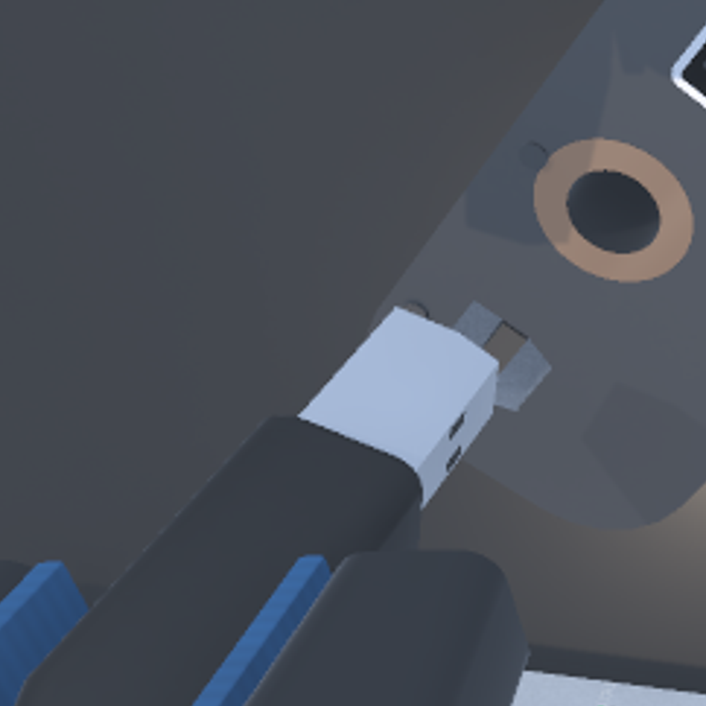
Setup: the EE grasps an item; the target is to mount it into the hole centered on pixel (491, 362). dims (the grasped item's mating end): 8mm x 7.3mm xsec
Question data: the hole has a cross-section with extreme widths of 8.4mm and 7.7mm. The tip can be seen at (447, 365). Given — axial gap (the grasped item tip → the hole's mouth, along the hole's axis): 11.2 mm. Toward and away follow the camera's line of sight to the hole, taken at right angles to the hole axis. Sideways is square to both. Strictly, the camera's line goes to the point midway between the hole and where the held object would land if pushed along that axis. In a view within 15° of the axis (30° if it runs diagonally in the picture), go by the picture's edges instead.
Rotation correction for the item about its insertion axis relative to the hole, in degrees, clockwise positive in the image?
+20

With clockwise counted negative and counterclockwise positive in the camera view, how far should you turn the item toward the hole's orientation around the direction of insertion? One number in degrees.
-20°

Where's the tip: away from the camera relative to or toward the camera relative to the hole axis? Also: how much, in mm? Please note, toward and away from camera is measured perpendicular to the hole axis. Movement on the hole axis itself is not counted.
7 mm toward

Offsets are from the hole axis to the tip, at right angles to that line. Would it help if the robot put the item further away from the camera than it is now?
Yes

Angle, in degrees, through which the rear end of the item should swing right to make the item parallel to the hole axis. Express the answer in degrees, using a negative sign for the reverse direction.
2

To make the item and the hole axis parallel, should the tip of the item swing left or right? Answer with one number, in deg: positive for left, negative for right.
2

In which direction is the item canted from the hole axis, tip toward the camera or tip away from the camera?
toward

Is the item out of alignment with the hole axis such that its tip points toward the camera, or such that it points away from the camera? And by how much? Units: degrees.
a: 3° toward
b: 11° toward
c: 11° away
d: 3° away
b
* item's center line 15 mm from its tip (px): (319, 524)
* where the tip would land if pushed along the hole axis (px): (507, 283)
